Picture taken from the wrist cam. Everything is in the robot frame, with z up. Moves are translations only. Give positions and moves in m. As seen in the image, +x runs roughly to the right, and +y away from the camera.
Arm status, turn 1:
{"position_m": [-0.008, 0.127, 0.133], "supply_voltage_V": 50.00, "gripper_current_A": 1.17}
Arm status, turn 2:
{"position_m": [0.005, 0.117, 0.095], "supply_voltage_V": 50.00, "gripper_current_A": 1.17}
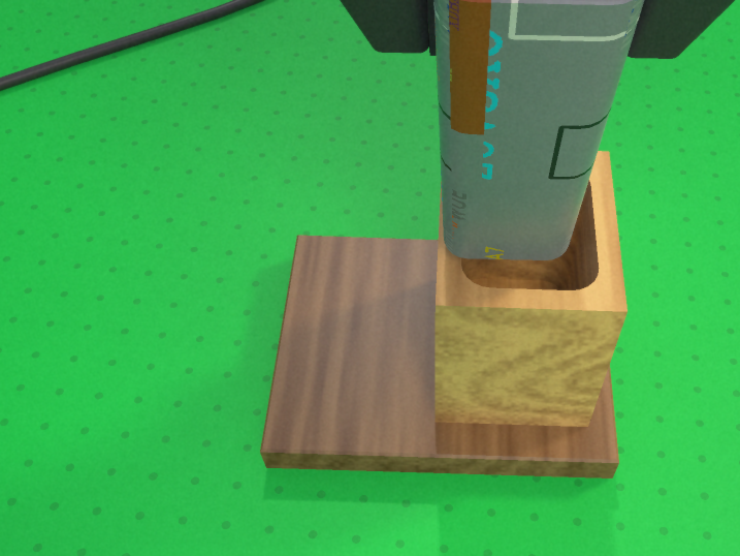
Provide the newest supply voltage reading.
50.00 V
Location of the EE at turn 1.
[-0.008, 0.127, 0.133]
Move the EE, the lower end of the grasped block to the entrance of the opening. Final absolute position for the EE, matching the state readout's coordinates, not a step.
[0.010, 0.115, 0.088]
